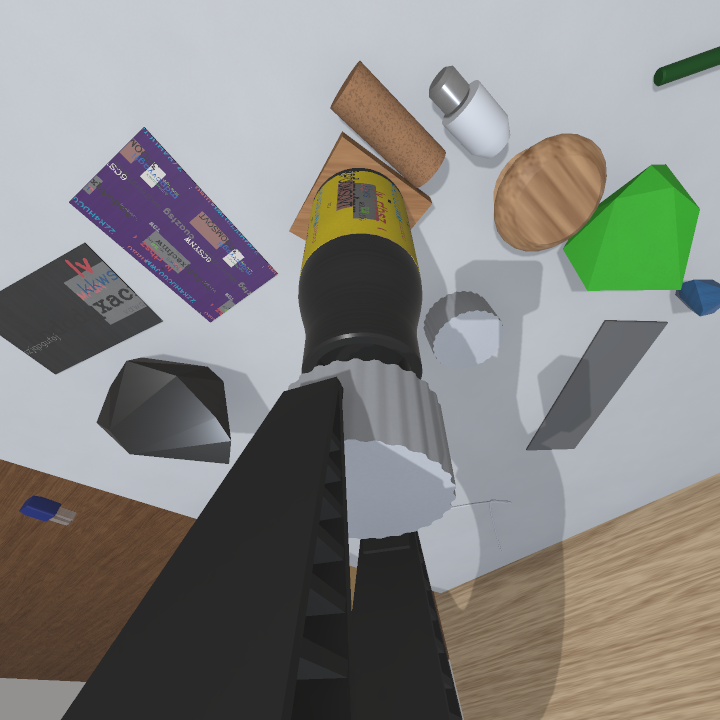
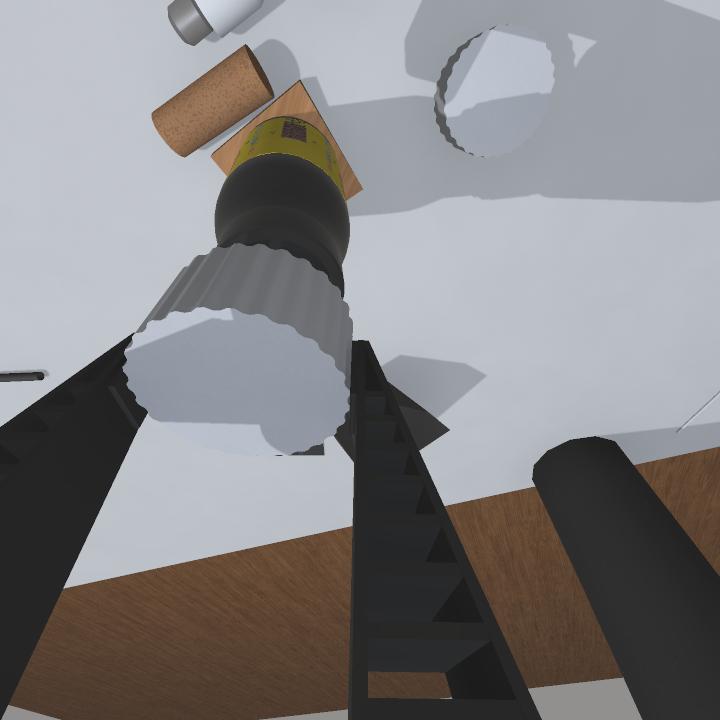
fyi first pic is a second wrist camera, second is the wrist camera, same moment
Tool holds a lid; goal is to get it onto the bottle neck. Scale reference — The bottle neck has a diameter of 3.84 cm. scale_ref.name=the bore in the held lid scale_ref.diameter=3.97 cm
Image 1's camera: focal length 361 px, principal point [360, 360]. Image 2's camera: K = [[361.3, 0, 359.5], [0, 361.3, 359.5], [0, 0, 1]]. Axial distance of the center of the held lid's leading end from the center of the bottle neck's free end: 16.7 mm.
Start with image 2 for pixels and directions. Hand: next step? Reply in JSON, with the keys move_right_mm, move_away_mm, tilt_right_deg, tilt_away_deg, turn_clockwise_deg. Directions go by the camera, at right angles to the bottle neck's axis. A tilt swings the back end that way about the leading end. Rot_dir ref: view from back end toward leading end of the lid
{"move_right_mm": 2.5, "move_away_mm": -0.3, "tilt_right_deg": 7, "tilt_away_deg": -1, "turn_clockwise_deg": 0}
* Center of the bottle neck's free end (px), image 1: [362, 378]
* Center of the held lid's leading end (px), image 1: [360, 418]
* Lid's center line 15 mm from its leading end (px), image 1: [358, 465]
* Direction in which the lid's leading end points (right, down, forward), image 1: [0.03, -0.66, 0.75]
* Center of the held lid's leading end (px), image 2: [264, 327]
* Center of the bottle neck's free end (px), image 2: [278, 291]
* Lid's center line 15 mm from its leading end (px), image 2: [251, 368]
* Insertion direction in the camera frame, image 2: [-0.11, -0.69, 0.72]
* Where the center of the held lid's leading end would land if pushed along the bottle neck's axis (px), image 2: [269, 291]
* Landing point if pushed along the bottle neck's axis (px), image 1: [359, 373]
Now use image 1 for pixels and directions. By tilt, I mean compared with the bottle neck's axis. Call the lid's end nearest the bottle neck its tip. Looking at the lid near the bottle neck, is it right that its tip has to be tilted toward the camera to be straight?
Yes
